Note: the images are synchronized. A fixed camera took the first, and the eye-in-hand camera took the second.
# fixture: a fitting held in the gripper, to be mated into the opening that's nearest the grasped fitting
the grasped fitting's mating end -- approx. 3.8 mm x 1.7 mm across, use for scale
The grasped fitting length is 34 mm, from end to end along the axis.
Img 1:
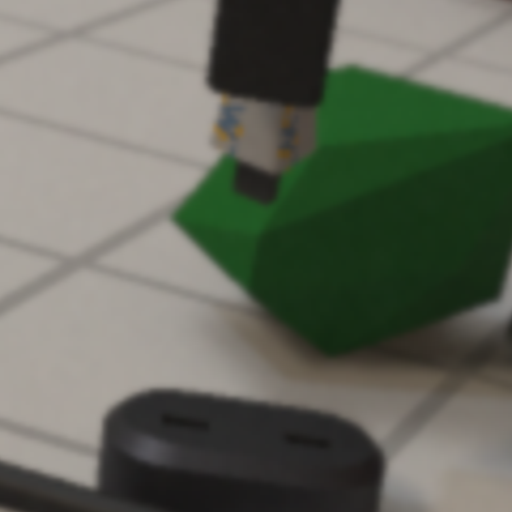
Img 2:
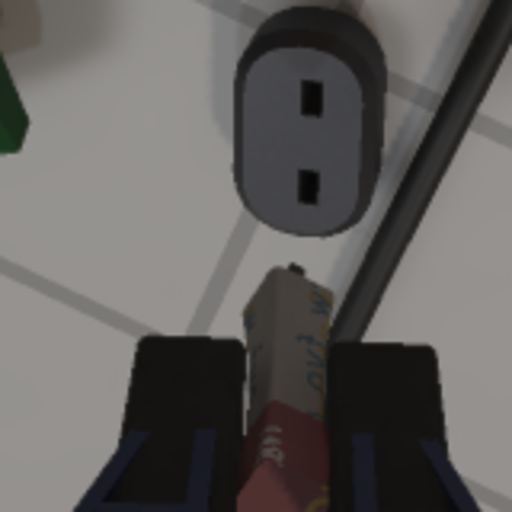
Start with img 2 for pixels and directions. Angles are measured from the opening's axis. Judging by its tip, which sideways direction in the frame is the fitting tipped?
Left
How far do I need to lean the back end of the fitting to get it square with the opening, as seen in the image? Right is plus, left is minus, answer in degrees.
-11°
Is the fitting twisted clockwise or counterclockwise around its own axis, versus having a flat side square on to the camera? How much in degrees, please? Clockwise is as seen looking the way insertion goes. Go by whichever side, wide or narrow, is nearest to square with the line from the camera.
Hard to tell from this view: probably between 31 degrees clockwise and 3 degrees clockwise. I'd look again from closer, or from another side.
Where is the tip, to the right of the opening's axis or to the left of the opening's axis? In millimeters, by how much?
Right, 2 mm
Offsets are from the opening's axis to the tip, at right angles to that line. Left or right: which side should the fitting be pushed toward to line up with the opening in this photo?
left
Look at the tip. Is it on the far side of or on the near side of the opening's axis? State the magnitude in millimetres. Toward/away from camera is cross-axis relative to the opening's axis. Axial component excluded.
Near side, 4 mm
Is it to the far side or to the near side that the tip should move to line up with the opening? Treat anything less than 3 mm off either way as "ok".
Far side
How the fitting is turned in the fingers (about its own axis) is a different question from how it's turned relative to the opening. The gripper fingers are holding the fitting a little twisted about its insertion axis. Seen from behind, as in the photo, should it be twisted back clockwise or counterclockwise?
Counterclockwise
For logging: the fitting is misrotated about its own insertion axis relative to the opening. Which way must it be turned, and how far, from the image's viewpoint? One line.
counterclockwise 27 degrees
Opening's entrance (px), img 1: (187, 421)
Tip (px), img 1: (254, 196)
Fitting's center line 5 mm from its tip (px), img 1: (262, 144)
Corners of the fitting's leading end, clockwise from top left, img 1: (231, 191), (240, 185), (277, 200), (267, 207)
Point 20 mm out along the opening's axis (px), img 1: (215, 218)
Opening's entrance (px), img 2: (308, 187)
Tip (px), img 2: (289, 278)
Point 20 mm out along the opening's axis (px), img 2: (271, 281)
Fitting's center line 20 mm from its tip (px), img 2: (285, 402)
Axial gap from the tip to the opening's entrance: 23 mm
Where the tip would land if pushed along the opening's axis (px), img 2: (331, 167)
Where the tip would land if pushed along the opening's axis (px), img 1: (218, 437)
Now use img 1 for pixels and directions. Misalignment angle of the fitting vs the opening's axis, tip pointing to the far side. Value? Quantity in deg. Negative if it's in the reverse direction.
+11
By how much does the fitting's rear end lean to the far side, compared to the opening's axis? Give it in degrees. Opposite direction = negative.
-11
